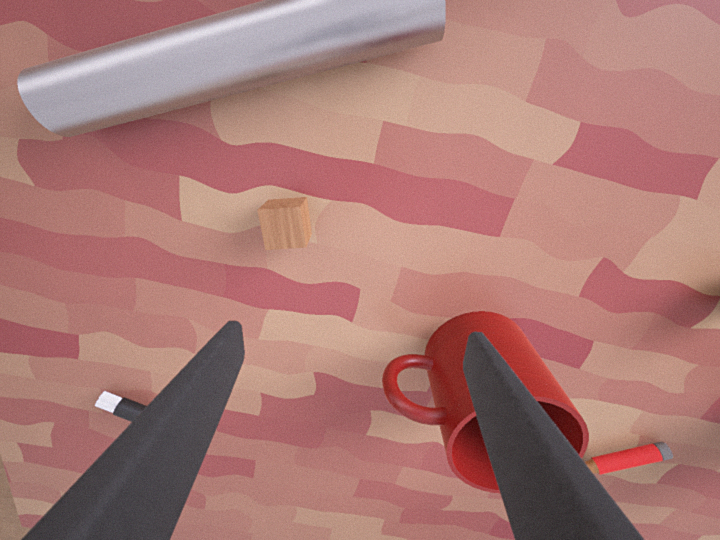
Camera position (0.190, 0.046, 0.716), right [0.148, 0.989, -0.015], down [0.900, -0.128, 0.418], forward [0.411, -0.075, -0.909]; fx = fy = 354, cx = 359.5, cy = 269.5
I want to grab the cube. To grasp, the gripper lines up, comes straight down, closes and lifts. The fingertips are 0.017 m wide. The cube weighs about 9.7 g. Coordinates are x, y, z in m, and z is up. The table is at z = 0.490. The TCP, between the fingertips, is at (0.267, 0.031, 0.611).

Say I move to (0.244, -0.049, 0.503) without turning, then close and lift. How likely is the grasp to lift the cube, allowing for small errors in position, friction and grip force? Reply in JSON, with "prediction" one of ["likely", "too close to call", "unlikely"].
{"prediction": "unlikely"}

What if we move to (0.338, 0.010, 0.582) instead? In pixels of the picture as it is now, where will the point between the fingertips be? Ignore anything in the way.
(337, 426)

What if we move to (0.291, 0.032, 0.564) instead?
(366, 327)
